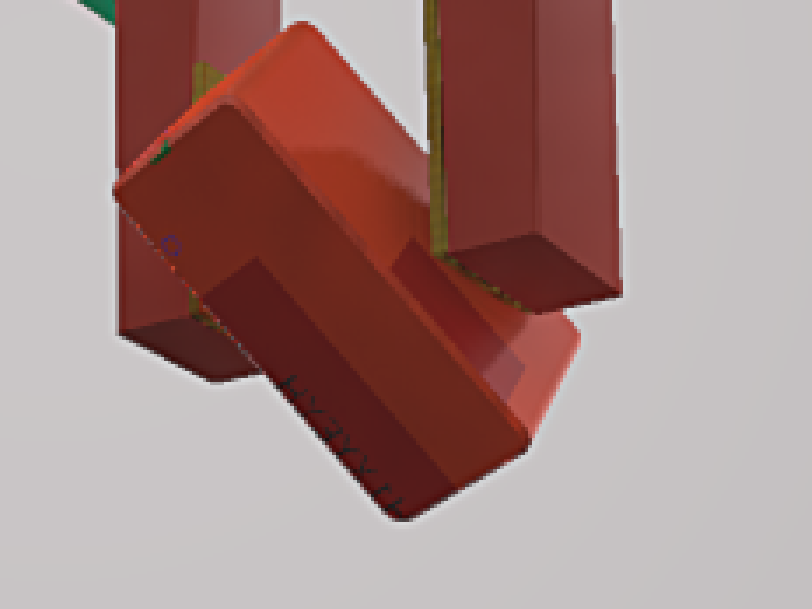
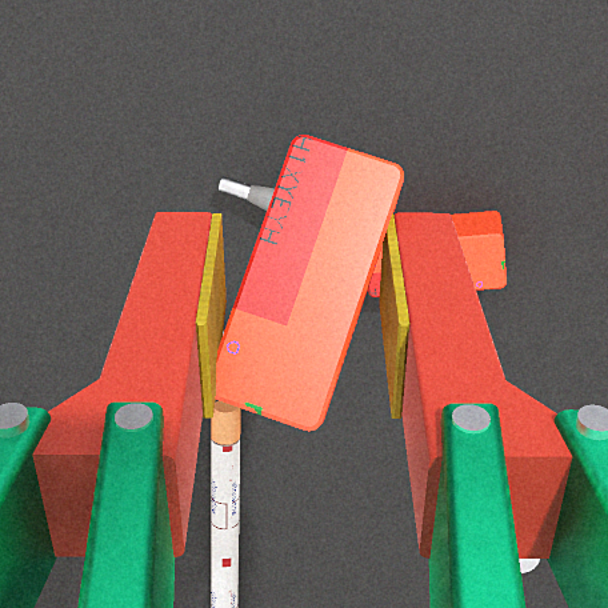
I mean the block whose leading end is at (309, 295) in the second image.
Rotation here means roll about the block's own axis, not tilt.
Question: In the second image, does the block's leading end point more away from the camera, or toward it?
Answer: away
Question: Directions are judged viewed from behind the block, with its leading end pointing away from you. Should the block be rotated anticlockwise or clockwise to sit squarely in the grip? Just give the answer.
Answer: anticlockwise
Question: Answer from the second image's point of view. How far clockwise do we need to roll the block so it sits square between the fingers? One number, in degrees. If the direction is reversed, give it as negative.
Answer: -19
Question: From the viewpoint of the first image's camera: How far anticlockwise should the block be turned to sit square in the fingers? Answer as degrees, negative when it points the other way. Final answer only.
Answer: -19
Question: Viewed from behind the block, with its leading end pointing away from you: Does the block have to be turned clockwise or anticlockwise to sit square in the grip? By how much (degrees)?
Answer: anticlockwise, 19°
